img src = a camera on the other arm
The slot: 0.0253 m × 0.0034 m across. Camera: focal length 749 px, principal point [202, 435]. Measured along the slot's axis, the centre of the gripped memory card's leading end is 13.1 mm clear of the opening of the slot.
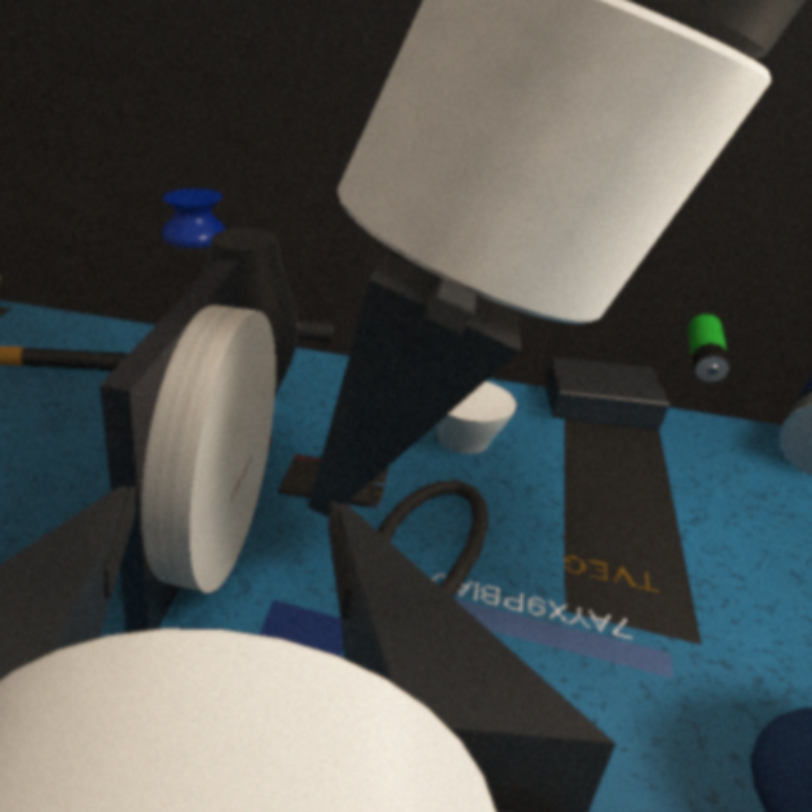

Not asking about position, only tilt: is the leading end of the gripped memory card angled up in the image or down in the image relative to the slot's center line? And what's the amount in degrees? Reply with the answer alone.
down, 2 degrees

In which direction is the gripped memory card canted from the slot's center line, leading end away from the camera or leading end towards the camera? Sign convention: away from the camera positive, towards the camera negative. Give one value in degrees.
1

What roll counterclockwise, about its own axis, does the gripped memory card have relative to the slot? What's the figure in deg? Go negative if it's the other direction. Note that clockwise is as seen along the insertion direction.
-6

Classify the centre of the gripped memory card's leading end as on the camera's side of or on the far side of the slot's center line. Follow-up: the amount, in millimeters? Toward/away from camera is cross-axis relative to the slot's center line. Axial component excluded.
Unclear from this view: somewhere between 1.0 mm to the camera's side and 11.0 mm to the far side. A closer look or another angle would help.
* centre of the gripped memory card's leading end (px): [286, 473]
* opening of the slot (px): [241, 478]
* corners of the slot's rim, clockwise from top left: [252, 453], [252, 461], [229, 505], [229, 497]
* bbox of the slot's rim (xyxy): [229, 453, 252, 505]
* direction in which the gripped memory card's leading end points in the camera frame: [-0.95, -0.13, 0.30]
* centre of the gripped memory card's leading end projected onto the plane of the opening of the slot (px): [249, 465]
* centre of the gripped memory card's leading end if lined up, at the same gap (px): [280, 486]
